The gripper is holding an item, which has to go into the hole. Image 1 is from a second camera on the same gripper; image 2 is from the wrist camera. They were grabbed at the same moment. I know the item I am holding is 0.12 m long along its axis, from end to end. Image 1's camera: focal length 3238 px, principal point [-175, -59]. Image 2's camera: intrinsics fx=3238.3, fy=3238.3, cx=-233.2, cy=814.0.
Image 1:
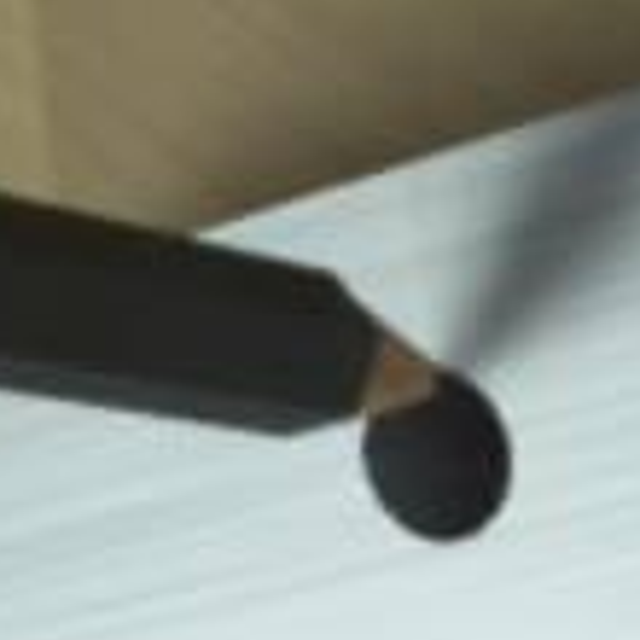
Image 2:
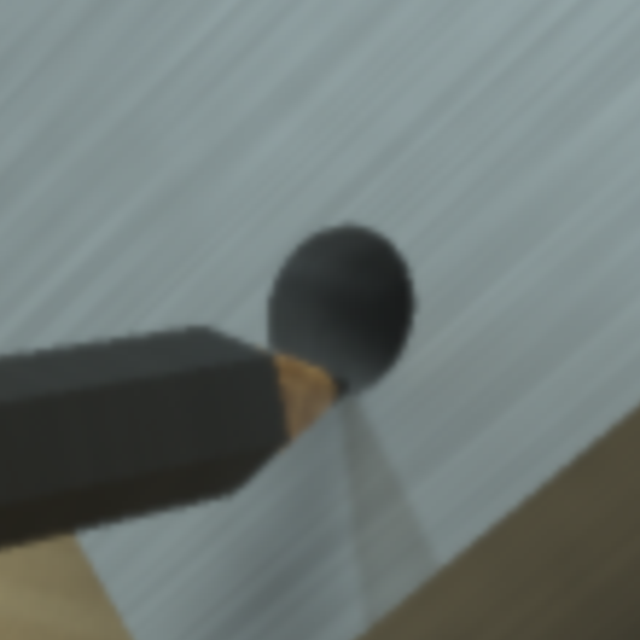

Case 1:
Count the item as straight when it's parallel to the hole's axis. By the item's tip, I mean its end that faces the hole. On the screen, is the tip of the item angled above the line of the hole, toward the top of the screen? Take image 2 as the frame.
Yes

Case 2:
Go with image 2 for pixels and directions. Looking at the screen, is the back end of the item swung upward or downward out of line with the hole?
downward

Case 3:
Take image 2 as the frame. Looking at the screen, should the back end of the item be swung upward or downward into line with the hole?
upward

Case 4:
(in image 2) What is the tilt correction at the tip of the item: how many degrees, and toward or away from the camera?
6° toward the camera

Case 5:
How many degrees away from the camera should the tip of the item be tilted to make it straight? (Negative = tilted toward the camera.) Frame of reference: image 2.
-6°

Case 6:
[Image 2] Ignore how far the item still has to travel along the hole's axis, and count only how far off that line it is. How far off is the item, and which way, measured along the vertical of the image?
3.5 mm toward the bottom

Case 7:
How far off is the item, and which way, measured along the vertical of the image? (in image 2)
3.5 mm toward the bottom

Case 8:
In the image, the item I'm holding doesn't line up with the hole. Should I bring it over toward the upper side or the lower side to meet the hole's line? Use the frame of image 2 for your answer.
upper

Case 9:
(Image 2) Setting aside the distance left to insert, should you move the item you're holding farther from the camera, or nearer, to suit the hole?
Farther
